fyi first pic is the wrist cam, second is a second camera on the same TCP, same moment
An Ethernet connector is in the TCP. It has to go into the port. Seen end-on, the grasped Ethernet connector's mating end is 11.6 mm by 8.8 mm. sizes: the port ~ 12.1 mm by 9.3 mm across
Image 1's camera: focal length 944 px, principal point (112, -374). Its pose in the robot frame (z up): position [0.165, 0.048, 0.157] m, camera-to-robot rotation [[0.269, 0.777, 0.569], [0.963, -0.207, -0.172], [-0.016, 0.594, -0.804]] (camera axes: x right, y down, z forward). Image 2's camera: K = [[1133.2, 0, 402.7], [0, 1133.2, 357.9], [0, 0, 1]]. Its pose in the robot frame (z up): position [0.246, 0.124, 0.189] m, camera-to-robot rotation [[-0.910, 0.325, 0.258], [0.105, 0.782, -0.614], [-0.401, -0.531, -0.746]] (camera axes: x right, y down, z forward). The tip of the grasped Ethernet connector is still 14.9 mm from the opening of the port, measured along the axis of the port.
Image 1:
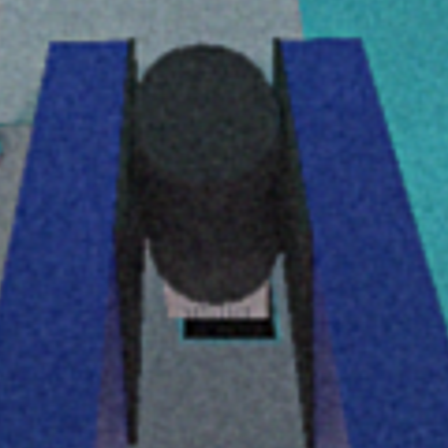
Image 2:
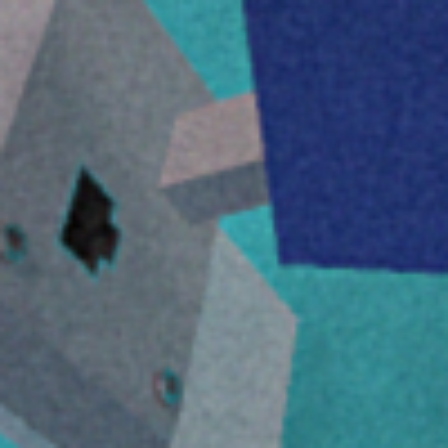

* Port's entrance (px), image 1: (227, 307)
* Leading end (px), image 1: (216, 285)
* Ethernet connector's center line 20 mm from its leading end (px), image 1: (211, 214)
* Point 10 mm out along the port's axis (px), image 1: (226, 277)
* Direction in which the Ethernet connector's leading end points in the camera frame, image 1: [0.09, 0.80, 0.59]
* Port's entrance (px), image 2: (88, 221)
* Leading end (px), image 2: (182, 170)
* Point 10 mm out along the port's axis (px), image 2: (157, 202)
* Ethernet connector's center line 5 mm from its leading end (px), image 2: (219, 159)
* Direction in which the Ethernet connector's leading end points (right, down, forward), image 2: [-0.91, 0.18, 0.36]
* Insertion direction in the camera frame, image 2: [-0.91, 0.17, 0.37]
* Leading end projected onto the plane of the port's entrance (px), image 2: (78, 199)
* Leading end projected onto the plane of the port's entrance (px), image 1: (218, 330)
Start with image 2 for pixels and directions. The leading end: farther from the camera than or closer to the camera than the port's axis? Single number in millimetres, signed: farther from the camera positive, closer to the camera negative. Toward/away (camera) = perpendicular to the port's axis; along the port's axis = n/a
-0.6
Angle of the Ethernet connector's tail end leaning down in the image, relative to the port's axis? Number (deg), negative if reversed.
-0.2
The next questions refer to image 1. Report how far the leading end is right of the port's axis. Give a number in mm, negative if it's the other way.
-1.3
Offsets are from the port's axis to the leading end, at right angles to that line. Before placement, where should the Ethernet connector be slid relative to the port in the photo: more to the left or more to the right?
It should be slid more to the right.
